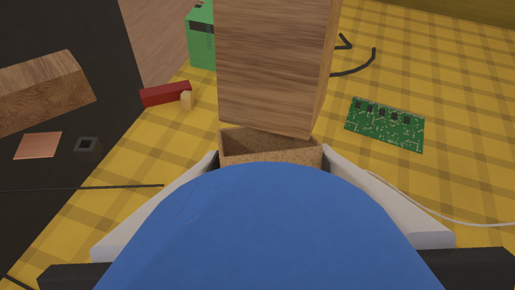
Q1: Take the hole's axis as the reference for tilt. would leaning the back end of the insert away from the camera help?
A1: yes
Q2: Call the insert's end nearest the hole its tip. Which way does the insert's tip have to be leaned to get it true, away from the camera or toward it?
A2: Toward
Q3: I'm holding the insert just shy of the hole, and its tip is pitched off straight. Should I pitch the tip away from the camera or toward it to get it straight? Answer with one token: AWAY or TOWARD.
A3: TOWARD
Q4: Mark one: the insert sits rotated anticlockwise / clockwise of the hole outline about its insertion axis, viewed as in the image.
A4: clockwise
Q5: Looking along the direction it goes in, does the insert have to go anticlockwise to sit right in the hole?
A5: Yes
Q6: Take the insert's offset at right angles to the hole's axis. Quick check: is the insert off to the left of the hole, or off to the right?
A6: It's off to the right.
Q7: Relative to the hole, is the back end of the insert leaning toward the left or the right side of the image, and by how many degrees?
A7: Toward the right side, 5.7 degrees
